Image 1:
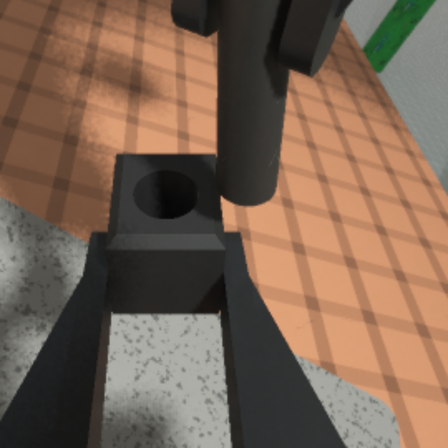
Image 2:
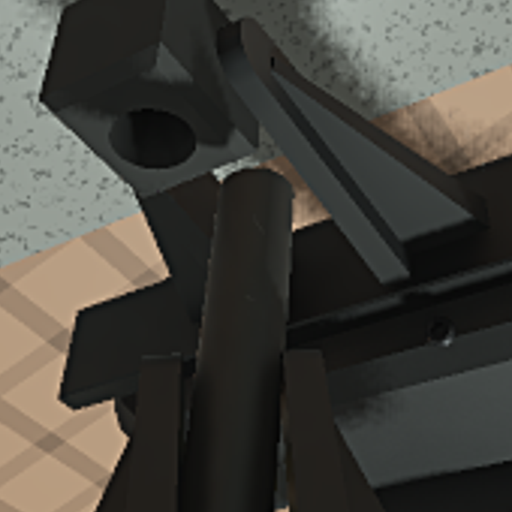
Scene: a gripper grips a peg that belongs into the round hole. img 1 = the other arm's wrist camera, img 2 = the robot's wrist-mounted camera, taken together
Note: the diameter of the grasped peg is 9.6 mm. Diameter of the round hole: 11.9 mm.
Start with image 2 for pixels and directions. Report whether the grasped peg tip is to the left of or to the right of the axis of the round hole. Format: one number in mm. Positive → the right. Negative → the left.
+14.3
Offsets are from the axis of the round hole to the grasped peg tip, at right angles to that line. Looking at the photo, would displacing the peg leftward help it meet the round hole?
Yes
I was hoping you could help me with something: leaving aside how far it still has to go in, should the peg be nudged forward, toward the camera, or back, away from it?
back
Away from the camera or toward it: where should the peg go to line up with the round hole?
Away from it
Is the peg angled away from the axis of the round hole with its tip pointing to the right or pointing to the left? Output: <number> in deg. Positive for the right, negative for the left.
+3
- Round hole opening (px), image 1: x=166, y=193
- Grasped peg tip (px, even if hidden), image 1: x=245, y=189
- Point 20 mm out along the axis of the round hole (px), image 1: x=166, y=106
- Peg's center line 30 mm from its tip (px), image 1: x=255, y=23
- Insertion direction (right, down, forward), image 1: [0.00, 0.79, 0.61]
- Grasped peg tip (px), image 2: x=257, y=184
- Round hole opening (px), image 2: x=152, y=140
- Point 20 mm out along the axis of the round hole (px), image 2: x=135, y=259
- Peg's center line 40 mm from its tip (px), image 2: x=228, y=490
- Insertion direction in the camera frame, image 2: [0.04, -0.72, 0.69]
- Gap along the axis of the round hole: 8.3 mm
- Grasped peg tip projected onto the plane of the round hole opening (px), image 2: x=259, y=137
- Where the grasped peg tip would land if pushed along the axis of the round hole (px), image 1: x=241, y=223
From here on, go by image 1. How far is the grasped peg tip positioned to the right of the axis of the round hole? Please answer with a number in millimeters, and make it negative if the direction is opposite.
+13.5
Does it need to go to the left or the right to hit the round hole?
left
